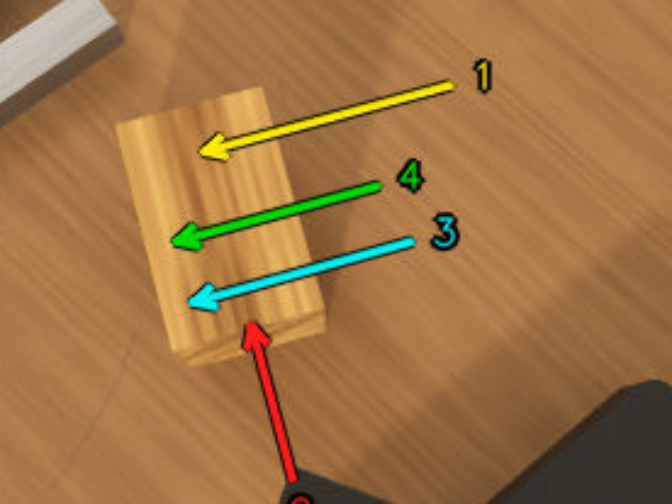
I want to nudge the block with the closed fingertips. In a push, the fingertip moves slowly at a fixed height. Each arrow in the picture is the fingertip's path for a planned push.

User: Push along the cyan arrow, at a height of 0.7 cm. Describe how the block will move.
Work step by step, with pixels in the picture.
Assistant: The push goes from (411, 241) to (193, 302).
In the picture, it goes mostly left.
The center of mass is at (226, 234). Projected to the push's height, it's at (230, 243).
The push's line passes below the center of mass.
Pushing left, below the center of mass, turns it clockwise.
Answer: It slides, and turns clockwise by about 35° (seen from above).
